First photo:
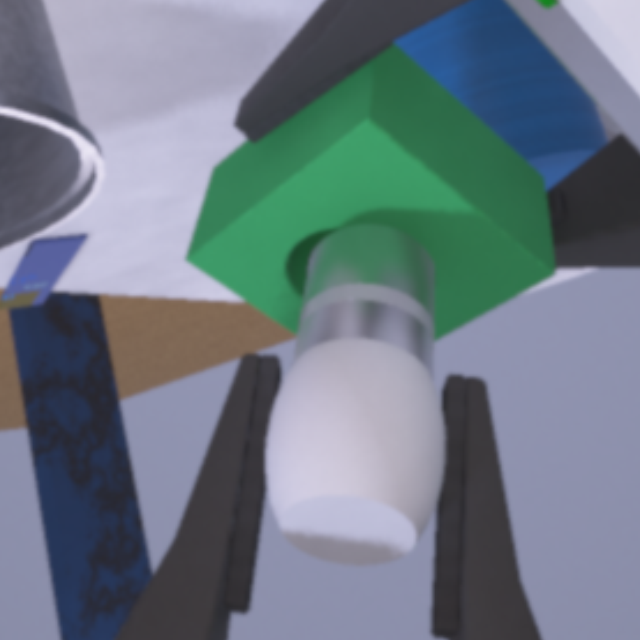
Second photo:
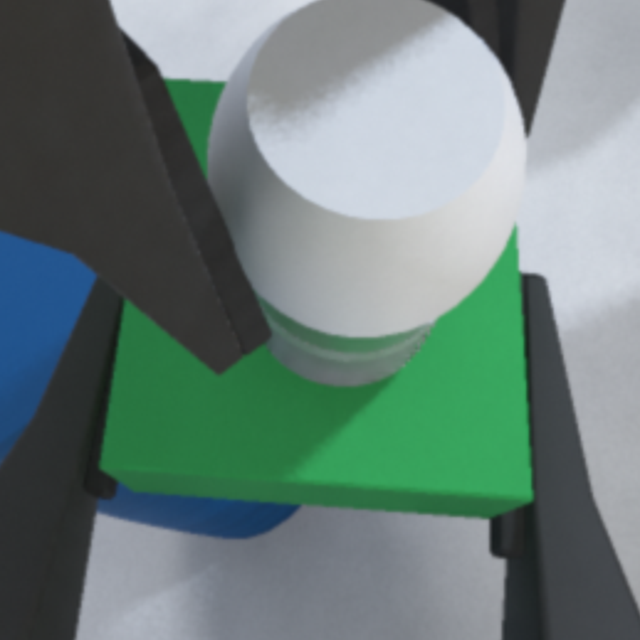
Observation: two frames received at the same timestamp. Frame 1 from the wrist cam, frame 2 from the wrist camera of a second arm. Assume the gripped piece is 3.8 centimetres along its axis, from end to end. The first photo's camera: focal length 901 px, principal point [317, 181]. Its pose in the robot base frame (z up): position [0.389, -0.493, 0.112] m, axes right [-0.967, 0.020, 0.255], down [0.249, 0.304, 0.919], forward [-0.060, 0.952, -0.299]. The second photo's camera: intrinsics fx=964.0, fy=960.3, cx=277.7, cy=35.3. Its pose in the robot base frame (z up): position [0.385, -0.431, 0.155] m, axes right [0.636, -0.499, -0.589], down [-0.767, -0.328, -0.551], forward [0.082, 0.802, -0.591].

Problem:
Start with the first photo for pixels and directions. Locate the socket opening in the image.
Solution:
[348, 274]
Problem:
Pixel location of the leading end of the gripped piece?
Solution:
[372, 267]
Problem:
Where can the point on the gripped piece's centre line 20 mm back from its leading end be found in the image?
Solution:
[361, 387]
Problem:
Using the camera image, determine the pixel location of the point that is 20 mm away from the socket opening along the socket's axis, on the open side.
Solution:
[335, 389]
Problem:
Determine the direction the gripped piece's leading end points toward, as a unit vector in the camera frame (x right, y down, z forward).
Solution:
[0.11, -0.65, 0.75]
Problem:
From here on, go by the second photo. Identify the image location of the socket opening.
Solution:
[333, 236]
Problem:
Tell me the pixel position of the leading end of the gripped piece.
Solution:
[341, 289]
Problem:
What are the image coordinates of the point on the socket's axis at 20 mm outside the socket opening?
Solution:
[343, 152]
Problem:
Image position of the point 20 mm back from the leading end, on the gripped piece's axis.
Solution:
[355, 211]
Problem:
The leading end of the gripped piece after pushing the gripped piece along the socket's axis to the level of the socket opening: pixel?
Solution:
[339, 297]
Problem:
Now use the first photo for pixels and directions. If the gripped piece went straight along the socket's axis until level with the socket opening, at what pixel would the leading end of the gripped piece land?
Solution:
[373, 252]
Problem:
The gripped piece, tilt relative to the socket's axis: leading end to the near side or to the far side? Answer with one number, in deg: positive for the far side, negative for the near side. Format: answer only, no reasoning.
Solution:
0
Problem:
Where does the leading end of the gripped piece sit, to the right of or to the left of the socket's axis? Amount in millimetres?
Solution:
3.2 mm right
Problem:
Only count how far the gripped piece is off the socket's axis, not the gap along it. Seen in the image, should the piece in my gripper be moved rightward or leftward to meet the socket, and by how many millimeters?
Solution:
Leftward, 3.2 mm
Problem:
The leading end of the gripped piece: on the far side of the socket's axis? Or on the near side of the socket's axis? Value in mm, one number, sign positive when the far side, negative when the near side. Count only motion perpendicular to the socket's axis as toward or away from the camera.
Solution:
-5.0
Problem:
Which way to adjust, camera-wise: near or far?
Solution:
Far.
